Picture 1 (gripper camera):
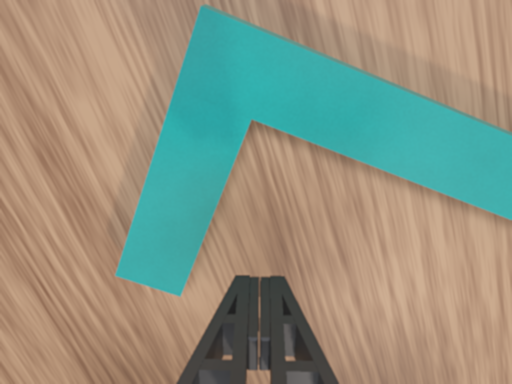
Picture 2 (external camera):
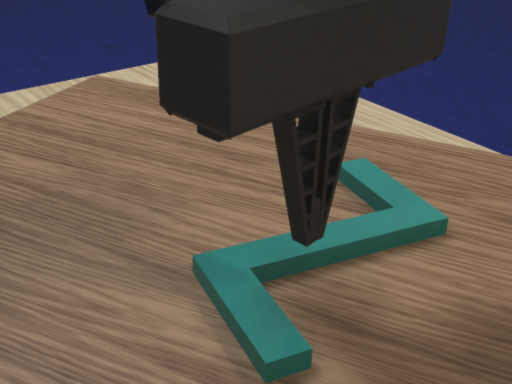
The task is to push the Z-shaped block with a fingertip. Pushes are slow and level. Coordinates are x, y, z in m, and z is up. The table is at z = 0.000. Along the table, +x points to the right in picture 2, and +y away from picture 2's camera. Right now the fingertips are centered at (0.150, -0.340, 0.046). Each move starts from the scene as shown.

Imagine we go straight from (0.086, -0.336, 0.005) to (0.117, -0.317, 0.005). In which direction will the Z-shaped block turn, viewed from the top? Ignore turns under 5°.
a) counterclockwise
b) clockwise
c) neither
c

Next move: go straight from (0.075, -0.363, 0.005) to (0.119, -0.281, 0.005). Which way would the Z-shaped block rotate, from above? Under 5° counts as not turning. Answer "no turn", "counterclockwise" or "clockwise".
clockwise

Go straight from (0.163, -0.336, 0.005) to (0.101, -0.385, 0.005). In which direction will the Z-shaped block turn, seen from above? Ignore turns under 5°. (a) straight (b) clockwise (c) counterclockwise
b
